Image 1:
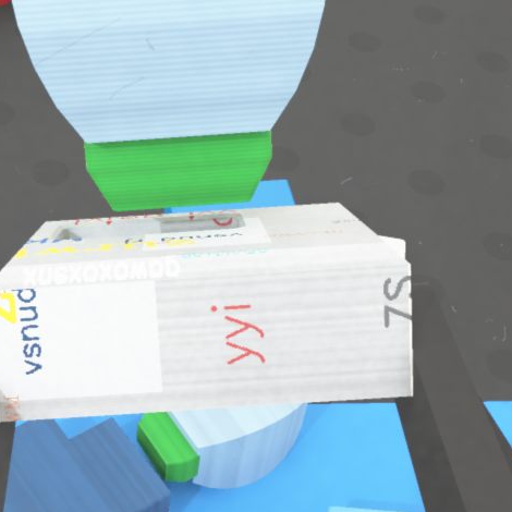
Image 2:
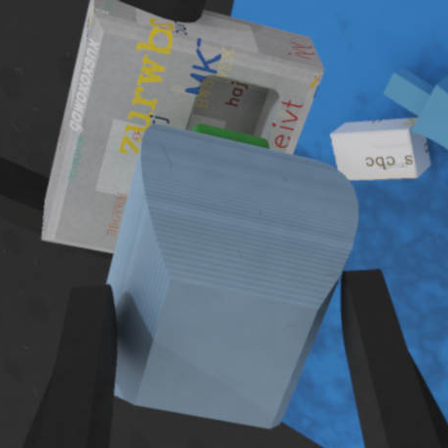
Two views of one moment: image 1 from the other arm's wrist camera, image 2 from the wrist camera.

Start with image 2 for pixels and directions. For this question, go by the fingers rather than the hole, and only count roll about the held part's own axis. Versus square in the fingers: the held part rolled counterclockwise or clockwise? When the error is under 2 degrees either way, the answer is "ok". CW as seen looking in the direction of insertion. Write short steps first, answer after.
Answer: Across its tip, its midline runs from [187, 167] to [241, 180]
Square in the fingers, that would run from [186, 175] to [242, 172]
So it's rolled about 18° clockwise
=> clockwise
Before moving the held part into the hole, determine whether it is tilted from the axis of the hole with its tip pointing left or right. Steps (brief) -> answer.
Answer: Tip at [214, 174]
30 mm back along its center line: [219, 274]
If it were straight, that would be at [234, 277]
The difference has a component of 13.9 px left
At about 6.96 px/mm, that's 13.9 / 6.96 = 2.0 mm
Its rear end leans asin(2.0 / 30) = 4° that way, so its tip points right
=> right
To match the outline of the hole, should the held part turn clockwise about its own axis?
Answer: yes
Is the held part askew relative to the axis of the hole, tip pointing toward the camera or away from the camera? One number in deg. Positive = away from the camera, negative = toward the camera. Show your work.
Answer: If it were straight, the held part would be seen about 30° from end-on
It's seen about 29° from end-on
Its rear end leans 30 - 29 = 1° toward the camera, so its tip points away from the camera
=> 1
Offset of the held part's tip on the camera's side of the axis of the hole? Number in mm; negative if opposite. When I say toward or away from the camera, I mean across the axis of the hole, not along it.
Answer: -3.5
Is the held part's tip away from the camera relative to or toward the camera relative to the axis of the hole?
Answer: away
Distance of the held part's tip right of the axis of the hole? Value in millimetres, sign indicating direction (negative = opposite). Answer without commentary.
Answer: -2.6
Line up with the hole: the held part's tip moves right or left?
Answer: right
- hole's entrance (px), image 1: [148, 225]
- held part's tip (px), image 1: [181, 199]
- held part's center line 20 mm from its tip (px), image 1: [170, 32]
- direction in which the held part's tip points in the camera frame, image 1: [0.06, 0.96, 0.29]
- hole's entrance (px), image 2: [224, 144]
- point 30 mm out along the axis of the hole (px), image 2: [245, 242]
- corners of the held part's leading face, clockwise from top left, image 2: [199, 124], [255, 137], [229, 220], [175, 209]
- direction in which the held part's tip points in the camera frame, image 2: [-0.04, -0.57, 0.82]
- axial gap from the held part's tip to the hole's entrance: 3.1 mm
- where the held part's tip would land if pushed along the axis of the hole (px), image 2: [213, 165]
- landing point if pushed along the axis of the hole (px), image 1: [182, 224]
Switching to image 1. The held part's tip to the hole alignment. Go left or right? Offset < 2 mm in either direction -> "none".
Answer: left
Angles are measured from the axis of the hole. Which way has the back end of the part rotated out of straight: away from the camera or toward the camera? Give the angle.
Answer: Toward the camera, 4°
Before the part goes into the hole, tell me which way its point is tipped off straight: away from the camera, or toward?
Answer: Away
